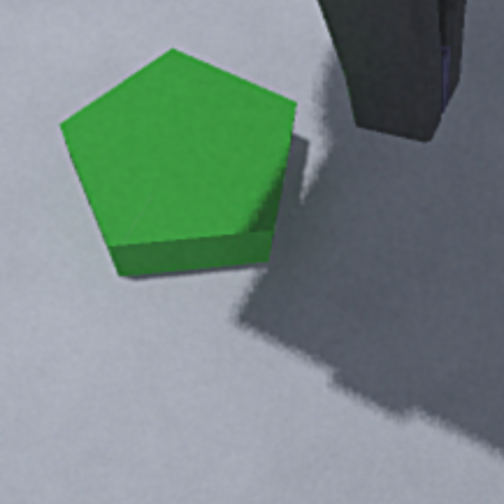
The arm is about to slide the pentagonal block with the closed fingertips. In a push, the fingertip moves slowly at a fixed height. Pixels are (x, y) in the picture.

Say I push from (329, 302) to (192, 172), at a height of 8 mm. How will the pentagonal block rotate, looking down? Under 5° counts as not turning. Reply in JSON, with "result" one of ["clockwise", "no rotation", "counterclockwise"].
{"result": "no rotation"}
